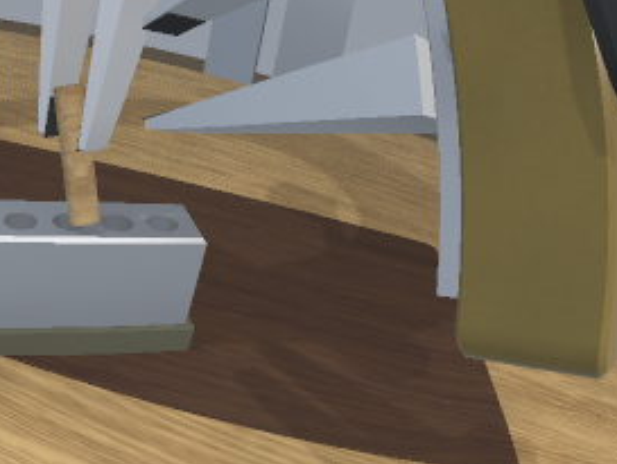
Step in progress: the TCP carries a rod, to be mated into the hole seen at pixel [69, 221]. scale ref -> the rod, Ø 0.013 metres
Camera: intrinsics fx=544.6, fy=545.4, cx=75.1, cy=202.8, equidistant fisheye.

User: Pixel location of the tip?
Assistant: (84,221)

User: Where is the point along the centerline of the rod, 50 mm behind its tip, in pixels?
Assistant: (71,102)

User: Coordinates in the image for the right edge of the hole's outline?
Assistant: (86,223)

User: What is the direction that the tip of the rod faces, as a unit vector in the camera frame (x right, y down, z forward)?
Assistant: [0.11, 0.96, 0.26]

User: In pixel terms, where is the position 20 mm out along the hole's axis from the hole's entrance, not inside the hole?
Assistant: (73,180)

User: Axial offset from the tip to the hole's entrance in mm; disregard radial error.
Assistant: 4 mm

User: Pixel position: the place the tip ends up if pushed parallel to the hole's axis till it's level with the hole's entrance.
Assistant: (83,228)

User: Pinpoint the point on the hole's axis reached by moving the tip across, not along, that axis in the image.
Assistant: (70,214)

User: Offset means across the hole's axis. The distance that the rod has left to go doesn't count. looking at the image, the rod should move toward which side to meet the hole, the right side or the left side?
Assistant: the left side

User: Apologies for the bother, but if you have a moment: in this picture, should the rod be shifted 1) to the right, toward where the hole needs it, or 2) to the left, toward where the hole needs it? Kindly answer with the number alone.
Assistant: 2

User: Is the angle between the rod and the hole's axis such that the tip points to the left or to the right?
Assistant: right

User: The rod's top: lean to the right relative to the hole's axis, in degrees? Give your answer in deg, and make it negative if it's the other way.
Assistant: -13

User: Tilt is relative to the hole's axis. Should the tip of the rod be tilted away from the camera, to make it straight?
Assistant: Yes

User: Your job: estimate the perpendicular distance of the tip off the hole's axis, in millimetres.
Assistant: 8 mm
